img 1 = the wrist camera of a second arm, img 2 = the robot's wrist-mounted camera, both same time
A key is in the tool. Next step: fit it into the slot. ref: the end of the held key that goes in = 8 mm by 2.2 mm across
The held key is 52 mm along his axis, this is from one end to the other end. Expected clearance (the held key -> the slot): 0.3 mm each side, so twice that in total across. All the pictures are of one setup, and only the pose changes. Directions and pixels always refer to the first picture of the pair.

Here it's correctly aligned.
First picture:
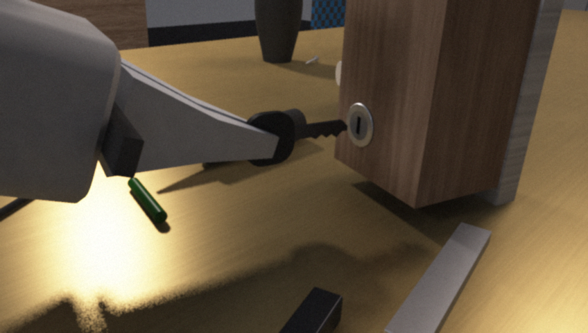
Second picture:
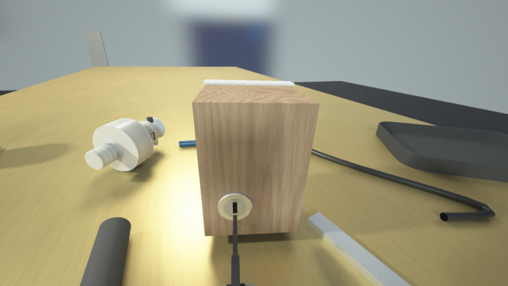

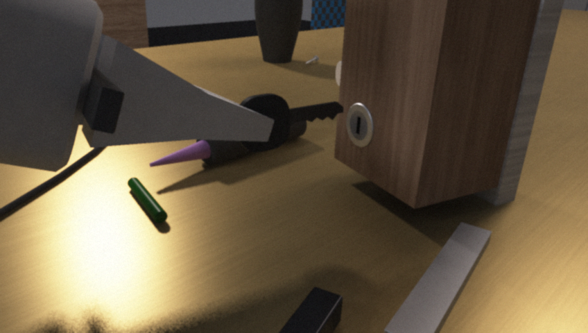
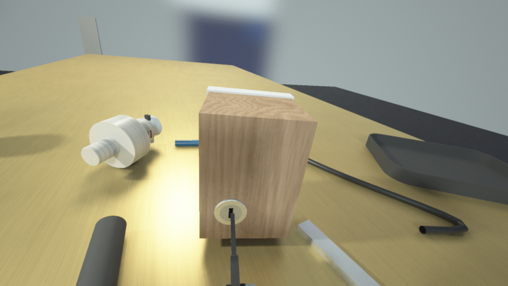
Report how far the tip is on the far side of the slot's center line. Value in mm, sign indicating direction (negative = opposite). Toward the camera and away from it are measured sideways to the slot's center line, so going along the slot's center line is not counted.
-4
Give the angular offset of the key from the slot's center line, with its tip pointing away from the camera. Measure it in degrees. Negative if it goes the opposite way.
+1
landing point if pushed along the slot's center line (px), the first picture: [360, 107]
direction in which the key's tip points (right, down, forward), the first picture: [0.86, -0.20, 0.47]

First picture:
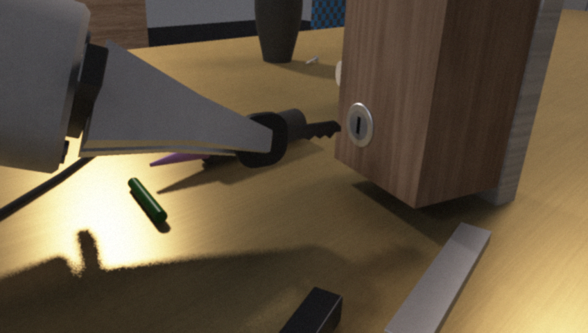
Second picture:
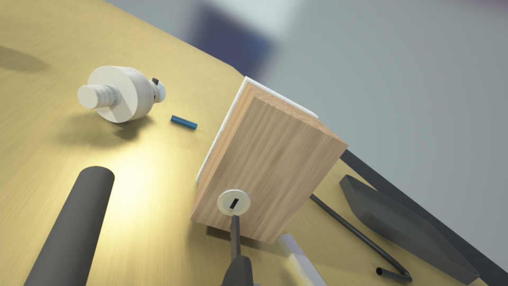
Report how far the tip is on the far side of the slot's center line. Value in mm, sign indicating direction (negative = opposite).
0
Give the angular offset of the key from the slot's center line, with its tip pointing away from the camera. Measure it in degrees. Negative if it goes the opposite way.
0
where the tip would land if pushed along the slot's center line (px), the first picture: [358, 125]
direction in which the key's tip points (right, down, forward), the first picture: [0.87, -0.16, 0.46]

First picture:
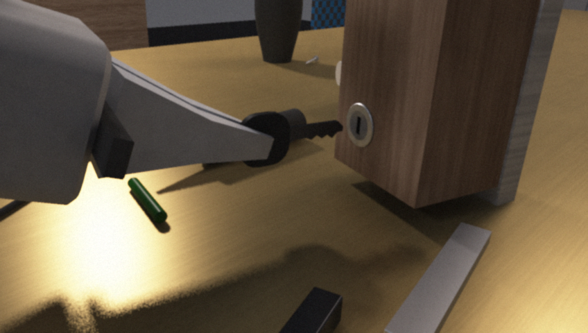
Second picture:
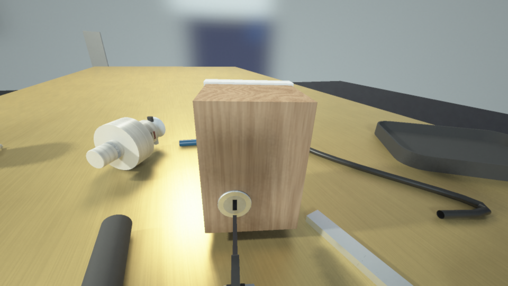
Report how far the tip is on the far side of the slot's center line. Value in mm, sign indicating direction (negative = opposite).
0
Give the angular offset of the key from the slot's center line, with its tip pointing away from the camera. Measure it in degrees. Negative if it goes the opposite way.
0
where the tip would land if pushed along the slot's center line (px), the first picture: [358, 125]
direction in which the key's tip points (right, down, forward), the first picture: [0.87, -0.16, 0.46]

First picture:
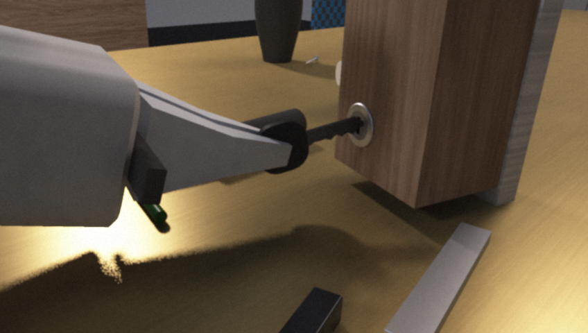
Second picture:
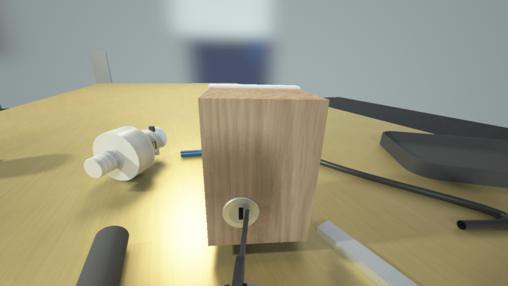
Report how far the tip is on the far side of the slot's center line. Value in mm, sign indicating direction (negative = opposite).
-4
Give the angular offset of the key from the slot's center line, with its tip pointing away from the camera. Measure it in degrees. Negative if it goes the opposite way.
-13
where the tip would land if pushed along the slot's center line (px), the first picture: [363, 122]
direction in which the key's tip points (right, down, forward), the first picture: [0.93, -0.29, 0.24]

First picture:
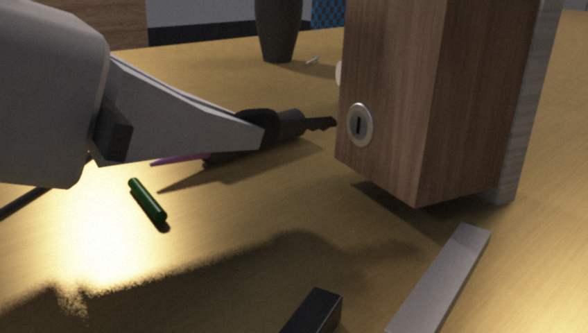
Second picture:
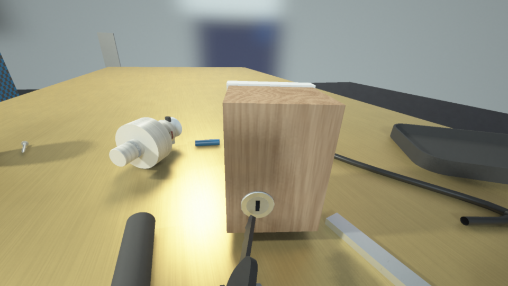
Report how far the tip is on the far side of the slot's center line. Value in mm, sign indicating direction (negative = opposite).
+4
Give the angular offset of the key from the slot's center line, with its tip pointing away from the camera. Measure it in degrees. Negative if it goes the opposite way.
-9
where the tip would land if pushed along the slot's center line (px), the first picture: [353, 120]
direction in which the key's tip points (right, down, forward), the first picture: [0.95, -0.10, 0.31]
